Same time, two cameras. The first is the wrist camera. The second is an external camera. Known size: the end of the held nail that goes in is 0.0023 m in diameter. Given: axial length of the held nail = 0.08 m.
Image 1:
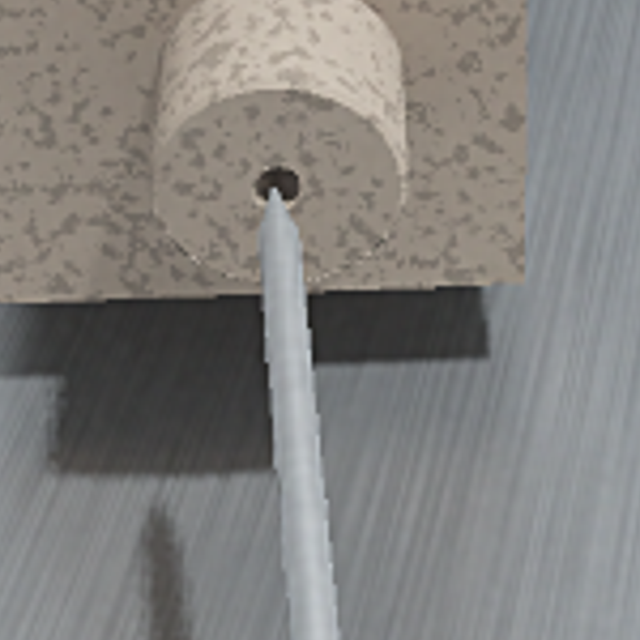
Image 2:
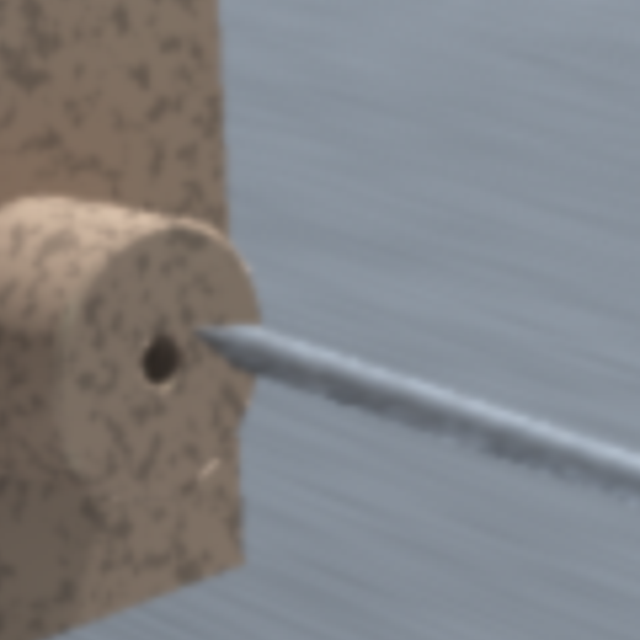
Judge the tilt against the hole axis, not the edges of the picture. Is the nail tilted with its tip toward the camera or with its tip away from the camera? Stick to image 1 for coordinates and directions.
It's tilted 8° with its tip toward the camera.
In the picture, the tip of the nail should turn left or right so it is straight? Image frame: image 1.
right
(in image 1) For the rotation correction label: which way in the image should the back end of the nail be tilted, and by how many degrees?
Left, 5°
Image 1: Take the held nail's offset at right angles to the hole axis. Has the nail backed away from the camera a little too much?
No
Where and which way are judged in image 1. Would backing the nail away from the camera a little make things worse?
No
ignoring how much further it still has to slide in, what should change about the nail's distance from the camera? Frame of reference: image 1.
make it farther
